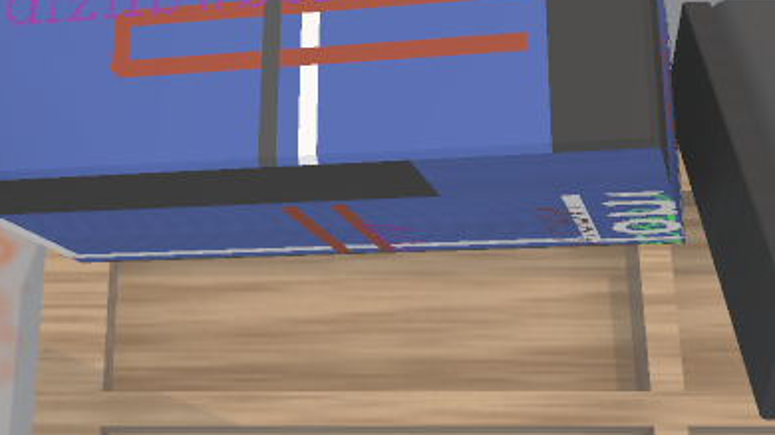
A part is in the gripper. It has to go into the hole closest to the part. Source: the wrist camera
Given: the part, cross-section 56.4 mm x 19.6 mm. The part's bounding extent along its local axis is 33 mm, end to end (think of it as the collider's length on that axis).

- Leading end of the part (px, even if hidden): (369, 150)
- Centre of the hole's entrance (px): (375, 288)
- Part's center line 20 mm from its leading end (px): (310, 86)
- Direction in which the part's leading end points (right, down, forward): [0.27, 0.39, 0.88]
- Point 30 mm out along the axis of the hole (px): (386, 226)
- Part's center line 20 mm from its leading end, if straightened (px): (377, 83)
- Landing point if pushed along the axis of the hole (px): (361, 220)
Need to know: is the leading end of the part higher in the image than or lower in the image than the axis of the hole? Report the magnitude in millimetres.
7 mm higher
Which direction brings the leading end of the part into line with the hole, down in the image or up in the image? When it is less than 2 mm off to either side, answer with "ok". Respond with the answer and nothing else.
Down
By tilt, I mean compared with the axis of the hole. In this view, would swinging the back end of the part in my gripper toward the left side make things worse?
Yes
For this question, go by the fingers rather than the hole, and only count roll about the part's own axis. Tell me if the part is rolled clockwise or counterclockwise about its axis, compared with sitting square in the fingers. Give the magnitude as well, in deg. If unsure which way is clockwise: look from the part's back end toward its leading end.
1.4° clockwise
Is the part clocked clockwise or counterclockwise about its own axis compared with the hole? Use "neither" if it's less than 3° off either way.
neither
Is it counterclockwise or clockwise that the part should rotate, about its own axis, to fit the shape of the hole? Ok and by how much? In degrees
1.4° counterclockwise
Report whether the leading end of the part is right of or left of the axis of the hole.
Left
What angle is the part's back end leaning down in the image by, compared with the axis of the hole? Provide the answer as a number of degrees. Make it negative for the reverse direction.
0.2
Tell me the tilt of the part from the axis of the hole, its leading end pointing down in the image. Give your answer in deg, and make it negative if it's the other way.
-0.2
